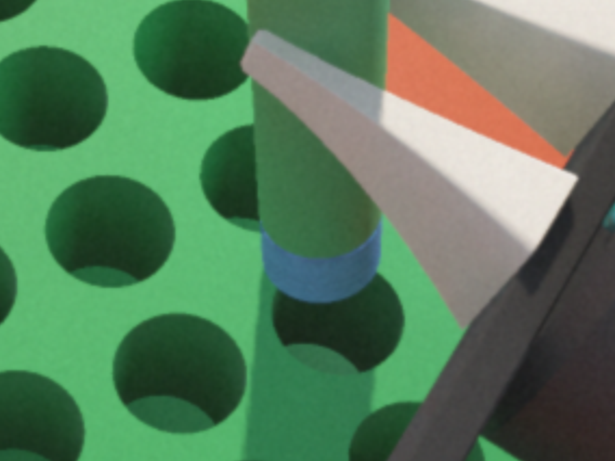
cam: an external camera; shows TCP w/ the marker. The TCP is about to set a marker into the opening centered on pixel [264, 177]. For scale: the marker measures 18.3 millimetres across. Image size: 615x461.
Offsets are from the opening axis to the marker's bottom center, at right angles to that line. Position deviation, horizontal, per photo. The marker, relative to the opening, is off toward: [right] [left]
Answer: Right

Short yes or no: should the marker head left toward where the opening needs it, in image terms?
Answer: Yes

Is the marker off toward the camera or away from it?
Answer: toward

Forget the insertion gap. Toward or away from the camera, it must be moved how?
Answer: Away from the camera

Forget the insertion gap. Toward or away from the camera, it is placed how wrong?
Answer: Too much toward the camera

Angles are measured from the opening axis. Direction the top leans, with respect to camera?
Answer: Away from the camera.

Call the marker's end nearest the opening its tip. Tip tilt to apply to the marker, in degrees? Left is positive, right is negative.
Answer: +11°
